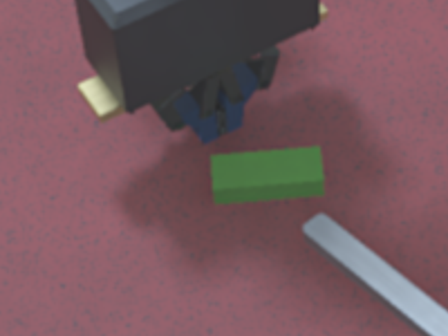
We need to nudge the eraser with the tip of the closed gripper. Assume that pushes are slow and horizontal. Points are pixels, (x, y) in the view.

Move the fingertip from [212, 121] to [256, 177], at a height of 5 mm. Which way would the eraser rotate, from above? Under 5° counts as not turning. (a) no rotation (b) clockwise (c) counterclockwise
c
